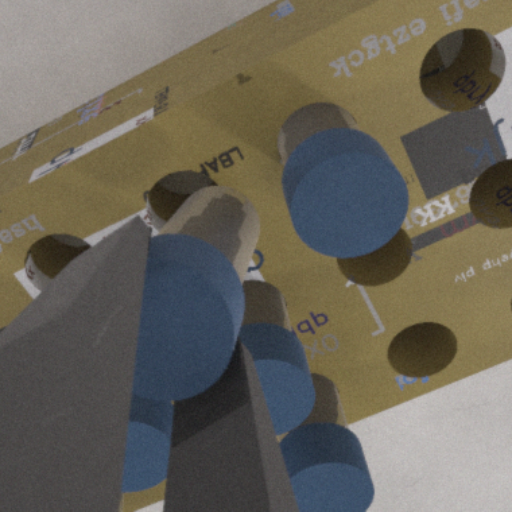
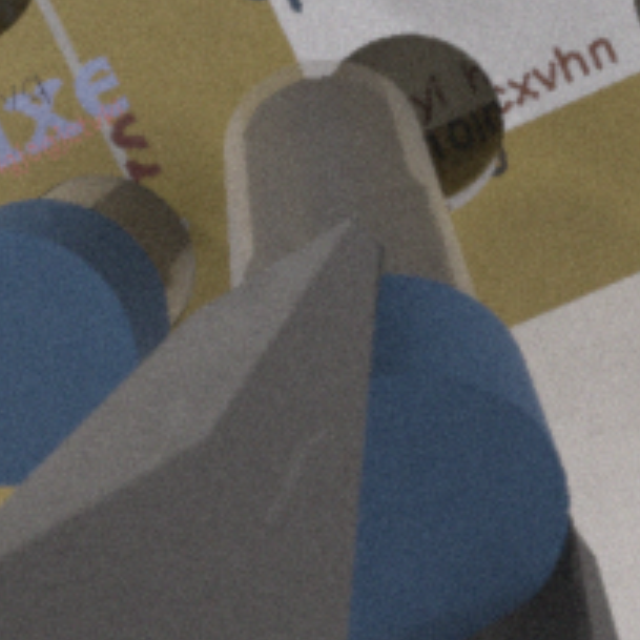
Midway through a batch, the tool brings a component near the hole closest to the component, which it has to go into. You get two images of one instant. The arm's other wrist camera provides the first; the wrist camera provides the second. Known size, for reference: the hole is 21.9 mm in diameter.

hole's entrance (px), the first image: (185, 206)
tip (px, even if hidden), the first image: (219, 225)
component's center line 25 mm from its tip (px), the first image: (202, 254)
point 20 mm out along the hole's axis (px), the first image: (186, 244)
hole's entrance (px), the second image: (409, 127)
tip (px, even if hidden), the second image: (323, 147)
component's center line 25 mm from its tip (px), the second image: (344, 255)
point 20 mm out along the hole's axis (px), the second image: (396, 159)
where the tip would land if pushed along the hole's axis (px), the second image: (335, 129)
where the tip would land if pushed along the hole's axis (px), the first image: (216, 203)

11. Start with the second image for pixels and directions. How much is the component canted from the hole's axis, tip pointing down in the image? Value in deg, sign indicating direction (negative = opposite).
-14

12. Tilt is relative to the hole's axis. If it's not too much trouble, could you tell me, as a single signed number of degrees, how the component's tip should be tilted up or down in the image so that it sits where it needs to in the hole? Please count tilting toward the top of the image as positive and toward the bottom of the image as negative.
-14°

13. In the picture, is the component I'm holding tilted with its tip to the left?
Yes

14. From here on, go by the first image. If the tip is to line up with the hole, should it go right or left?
left
